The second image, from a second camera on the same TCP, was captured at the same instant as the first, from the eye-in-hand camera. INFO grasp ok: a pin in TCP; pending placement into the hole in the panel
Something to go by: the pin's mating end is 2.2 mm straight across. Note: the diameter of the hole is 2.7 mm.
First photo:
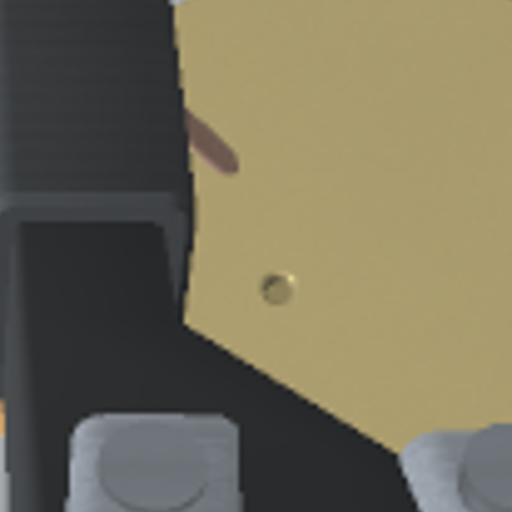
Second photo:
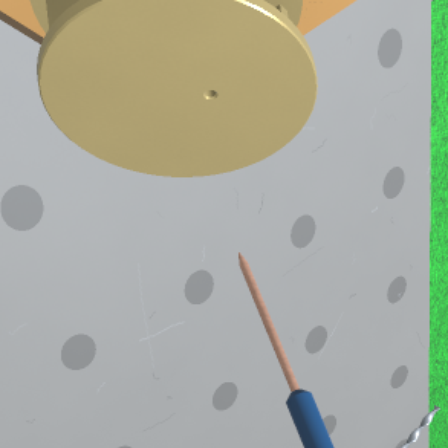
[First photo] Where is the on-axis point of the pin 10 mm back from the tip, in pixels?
[199, 137]

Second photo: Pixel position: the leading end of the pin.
[238, 252]

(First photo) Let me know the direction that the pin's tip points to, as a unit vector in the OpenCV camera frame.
[0.38, 0.36, 0.85]

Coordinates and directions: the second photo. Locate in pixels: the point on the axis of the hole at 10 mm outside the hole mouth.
[215, 131]

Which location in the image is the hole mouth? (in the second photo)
[210, 94]

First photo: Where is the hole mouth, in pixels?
[278, 287]

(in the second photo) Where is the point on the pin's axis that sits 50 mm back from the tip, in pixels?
[315, 438]

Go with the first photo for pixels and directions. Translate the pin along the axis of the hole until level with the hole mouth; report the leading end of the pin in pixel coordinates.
[263, 310]

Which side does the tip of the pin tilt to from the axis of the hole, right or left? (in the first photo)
right

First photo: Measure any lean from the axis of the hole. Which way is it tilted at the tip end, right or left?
right

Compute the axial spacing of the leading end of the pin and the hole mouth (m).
0.0437 m

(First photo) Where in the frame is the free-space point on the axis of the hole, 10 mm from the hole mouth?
[273, 258]

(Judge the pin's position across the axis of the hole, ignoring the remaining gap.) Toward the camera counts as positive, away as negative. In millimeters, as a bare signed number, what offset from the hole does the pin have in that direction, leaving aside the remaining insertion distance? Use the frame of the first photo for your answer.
2.0

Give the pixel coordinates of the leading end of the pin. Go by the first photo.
[236, 172]

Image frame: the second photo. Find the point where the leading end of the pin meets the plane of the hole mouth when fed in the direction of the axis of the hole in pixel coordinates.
[215, 88]

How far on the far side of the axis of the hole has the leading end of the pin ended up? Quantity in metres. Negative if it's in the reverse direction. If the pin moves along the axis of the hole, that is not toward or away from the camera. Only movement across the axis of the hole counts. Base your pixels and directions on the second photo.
-0.0023

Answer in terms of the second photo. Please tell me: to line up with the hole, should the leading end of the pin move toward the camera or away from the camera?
away
